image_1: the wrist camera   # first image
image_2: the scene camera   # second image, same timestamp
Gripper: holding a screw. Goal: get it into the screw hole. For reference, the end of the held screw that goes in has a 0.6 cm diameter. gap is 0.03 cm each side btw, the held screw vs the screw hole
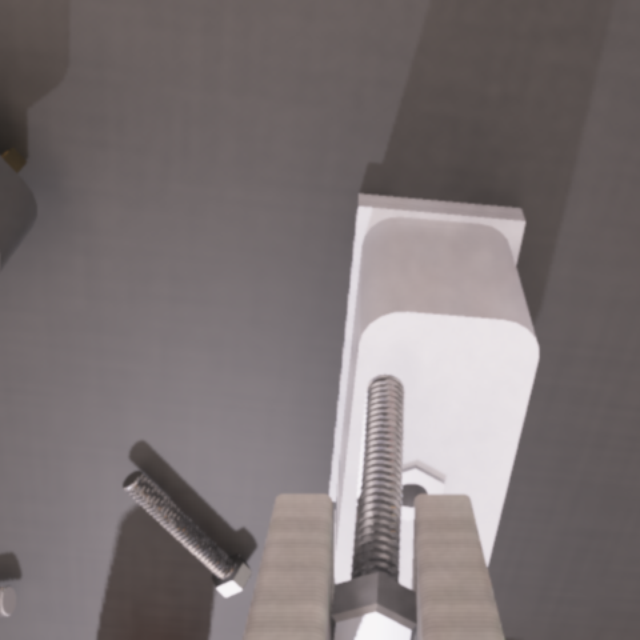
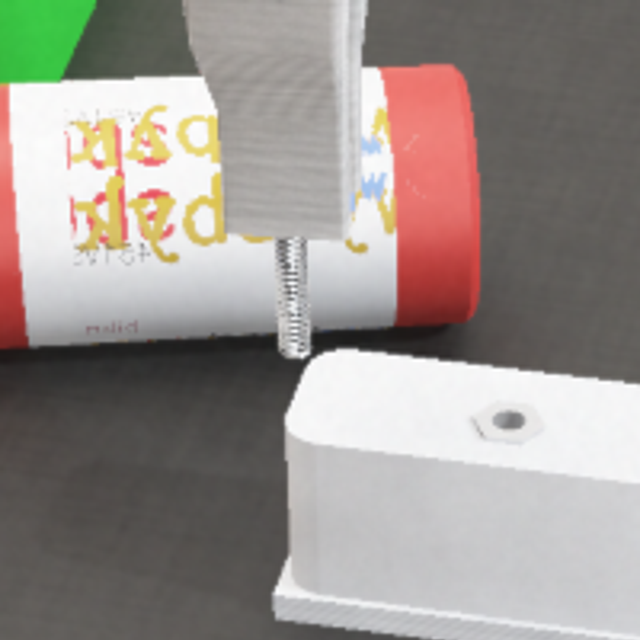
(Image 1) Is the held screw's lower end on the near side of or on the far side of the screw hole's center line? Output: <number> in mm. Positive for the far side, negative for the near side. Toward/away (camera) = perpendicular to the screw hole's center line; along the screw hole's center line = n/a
-39.1
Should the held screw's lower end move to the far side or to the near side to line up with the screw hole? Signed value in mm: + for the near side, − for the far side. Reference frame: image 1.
-39.1
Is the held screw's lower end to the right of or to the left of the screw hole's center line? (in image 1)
left
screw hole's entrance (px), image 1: [411, 495]
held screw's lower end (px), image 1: [385, 388]
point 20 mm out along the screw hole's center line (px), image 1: [415, 580]
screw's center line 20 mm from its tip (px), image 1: [380, 481]
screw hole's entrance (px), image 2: [509, 420]
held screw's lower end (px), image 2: [295, 350]
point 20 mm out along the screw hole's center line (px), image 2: [510, 329]
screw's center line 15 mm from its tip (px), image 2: [292, 282]
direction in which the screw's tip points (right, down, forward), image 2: [-0.03, 0.73, 0.68]
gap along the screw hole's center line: 16.2 mm
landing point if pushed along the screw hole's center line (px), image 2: [297, 423]
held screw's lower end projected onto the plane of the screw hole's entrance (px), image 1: [384, 328]
